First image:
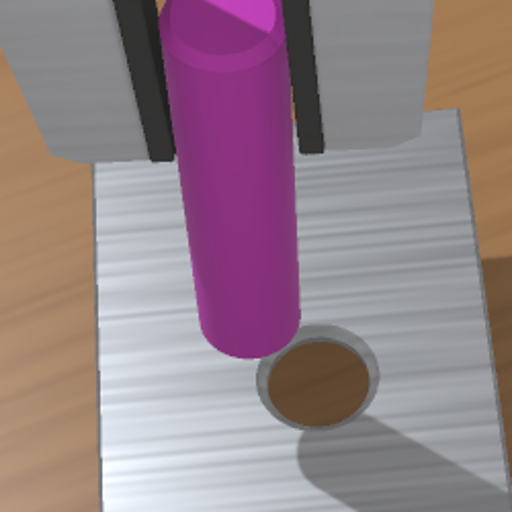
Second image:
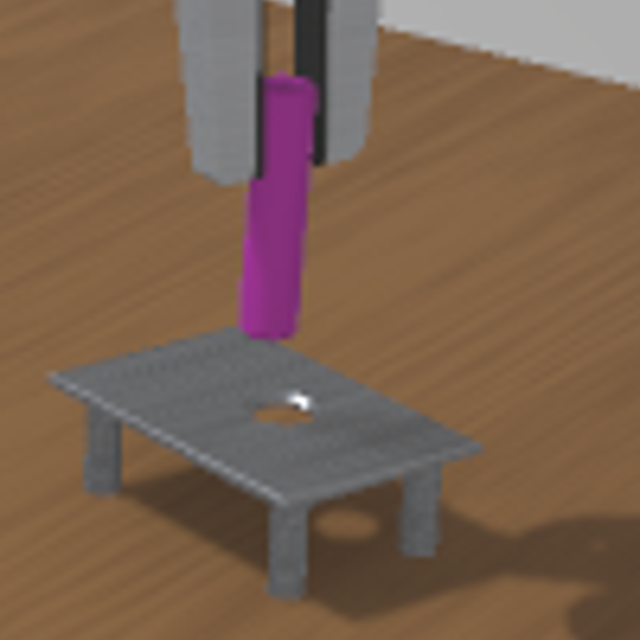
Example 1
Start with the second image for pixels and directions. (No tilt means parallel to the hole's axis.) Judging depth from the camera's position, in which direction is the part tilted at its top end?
Away from the camera's position

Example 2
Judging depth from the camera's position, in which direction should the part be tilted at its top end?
Toward the camera's position

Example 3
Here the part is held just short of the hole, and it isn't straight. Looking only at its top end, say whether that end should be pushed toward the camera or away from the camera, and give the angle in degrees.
Toward the camera, 3°

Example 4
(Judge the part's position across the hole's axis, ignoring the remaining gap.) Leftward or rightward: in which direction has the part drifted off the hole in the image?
Leftward

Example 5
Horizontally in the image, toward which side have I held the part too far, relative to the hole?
The left.

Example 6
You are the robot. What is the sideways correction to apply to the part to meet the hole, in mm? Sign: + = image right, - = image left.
+2 mm

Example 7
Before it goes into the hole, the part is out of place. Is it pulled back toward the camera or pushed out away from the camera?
Pulled back

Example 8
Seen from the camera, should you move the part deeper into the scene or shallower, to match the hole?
Deeper

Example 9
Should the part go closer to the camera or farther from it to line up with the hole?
Farther

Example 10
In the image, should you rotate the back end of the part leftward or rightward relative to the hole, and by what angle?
Leftward, 2°
